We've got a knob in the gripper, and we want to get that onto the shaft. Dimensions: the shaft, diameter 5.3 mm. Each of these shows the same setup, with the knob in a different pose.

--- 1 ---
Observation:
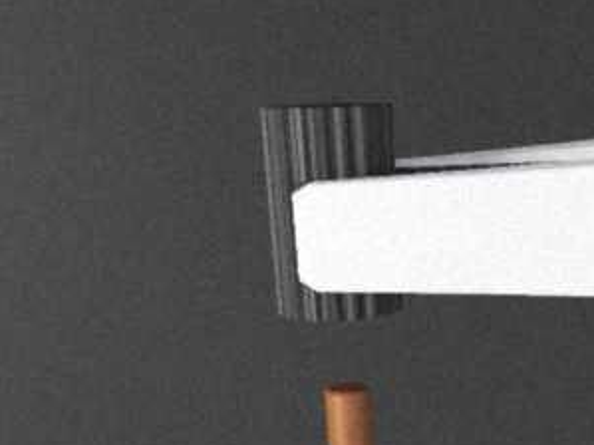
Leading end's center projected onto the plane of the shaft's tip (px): (346, 387)
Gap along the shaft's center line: 9.4 mm

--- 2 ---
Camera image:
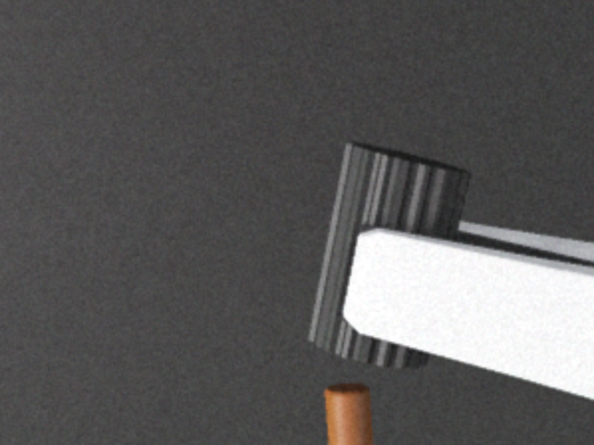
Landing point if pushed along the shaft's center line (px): (370, 386)
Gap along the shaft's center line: 4.4 mm

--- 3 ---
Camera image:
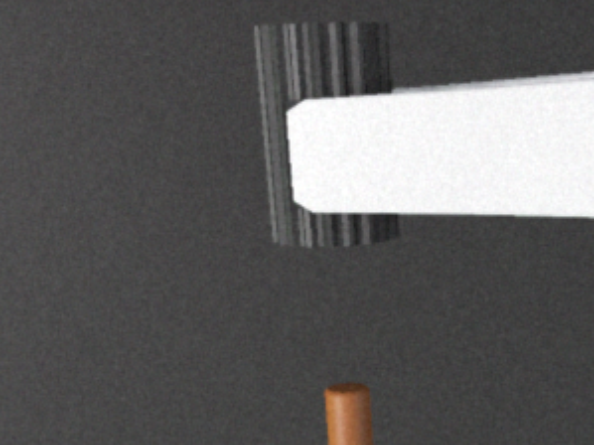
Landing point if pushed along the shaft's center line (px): (347, 387)
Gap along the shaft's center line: 17.5 mm

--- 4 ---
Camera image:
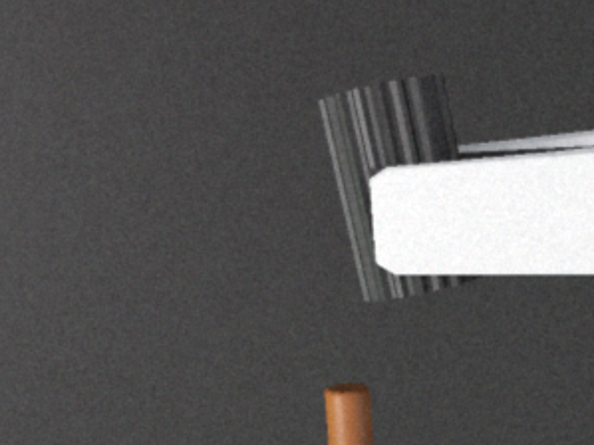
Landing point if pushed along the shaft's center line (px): (427, 381)
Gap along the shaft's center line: 11.3 mm

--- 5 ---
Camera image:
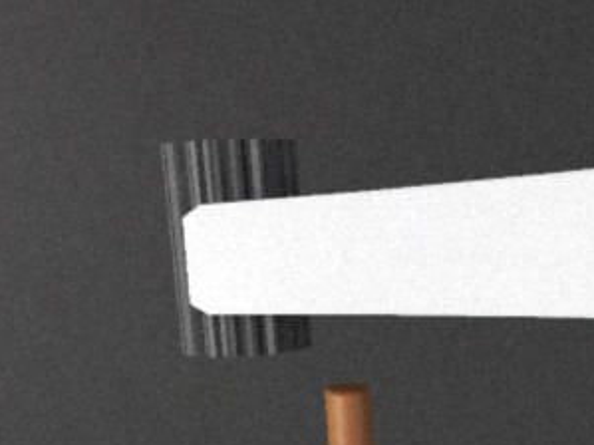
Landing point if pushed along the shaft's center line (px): (253, 400)
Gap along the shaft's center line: 6.0 mm

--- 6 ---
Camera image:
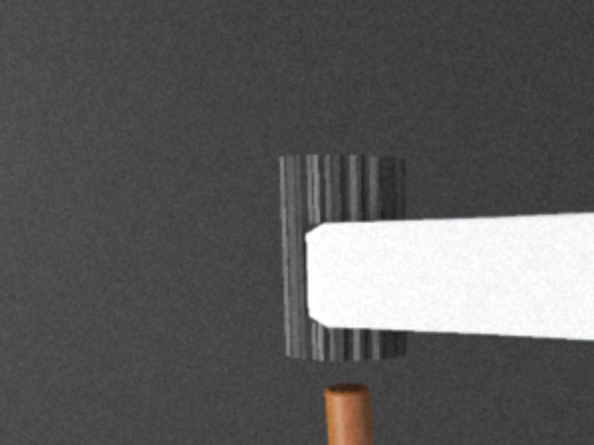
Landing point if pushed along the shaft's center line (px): (349, 384)
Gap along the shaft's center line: 3.7 mm

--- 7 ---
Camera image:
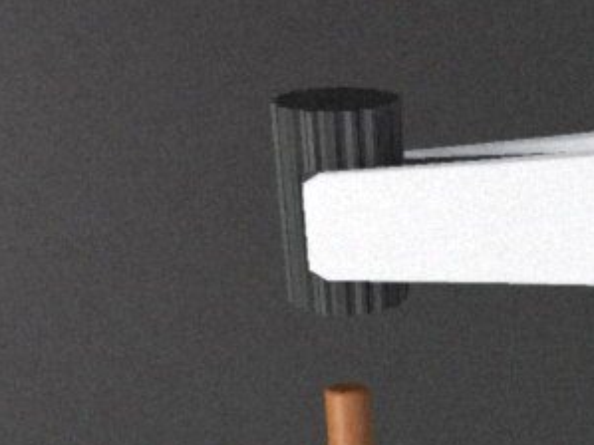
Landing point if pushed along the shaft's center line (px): (354, 379)
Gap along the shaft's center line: 10.3 mm
